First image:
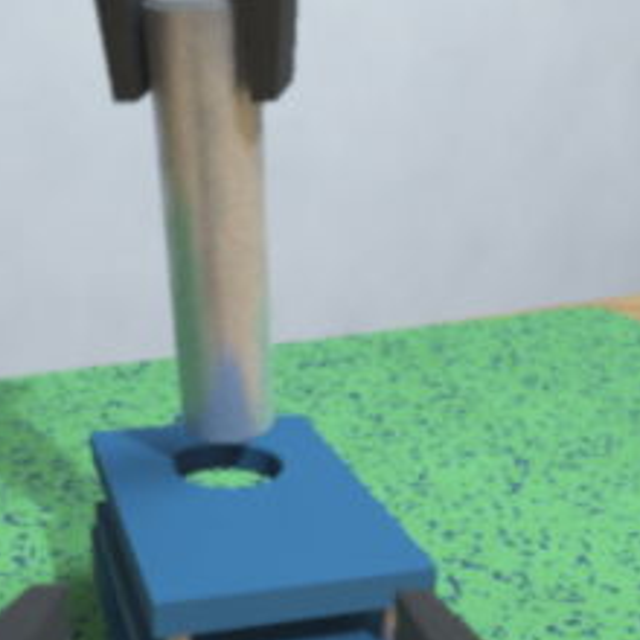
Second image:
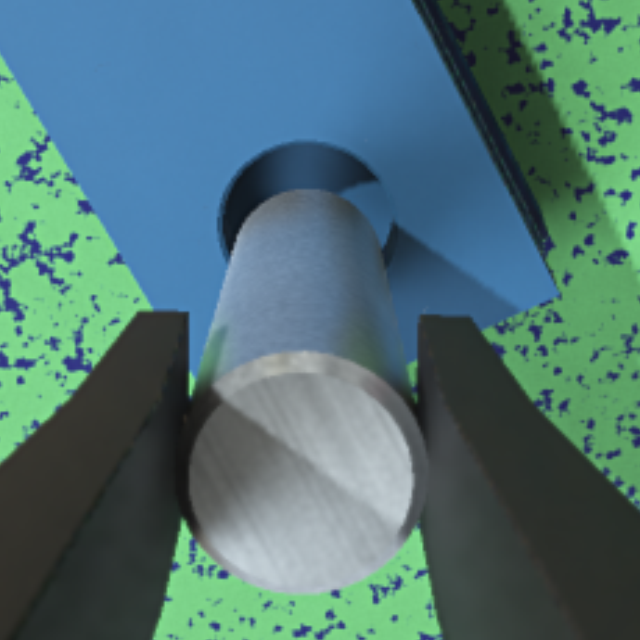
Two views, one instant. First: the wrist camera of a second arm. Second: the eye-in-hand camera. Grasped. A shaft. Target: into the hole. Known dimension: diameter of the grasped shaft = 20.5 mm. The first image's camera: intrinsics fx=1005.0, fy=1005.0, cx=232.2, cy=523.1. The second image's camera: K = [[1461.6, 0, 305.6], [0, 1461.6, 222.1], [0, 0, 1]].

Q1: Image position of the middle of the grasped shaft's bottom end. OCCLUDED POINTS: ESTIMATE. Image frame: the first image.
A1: (228, 423)
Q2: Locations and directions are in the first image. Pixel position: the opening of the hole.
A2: (227, 463)
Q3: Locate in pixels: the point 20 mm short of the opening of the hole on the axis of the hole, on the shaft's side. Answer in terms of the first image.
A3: (228, 379)
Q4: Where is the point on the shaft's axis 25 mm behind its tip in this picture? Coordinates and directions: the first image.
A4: (221, 320)
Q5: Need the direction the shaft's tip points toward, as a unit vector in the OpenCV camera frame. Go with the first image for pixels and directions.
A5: [0.05, 0.80, 0.59]
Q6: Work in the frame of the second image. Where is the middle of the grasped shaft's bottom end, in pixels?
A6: (307, 260)
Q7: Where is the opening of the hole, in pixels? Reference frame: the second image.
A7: (307, 227)
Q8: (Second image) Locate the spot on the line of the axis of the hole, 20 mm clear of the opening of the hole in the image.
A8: (301, 279)
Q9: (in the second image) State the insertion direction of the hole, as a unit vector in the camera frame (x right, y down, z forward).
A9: [0.04, -0.33, 0.94]
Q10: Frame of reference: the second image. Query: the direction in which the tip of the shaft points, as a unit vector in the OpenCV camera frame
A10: [0.01, -0.18, 0.98]
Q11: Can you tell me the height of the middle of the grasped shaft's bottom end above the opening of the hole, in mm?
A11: 9 mm
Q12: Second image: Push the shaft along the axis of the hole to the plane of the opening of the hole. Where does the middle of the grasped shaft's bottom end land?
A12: (309, 238)
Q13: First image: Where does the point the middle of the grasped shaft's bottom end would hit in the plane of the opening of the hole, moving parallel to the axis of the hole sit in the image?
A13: (227, 460)
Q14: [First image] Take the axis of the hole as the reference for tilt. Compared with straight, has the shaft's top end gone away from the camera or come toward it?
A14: Toward
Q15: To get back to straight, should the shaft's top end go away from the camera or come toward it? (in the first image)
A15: Away
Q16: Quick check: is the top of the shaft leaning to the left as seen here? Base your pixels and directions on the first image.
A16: Yes.
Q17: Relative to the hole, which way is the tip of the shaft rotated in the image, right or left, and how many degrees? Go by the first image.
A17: Right, 4 degrees
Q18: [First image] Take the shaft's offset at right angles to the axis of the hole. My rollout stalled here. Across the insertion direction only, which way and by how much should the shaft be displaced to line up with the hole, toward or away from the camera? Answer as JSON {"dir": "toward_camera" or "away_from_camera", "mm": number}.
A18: {"dir": "toward_camera", "mm": 2}
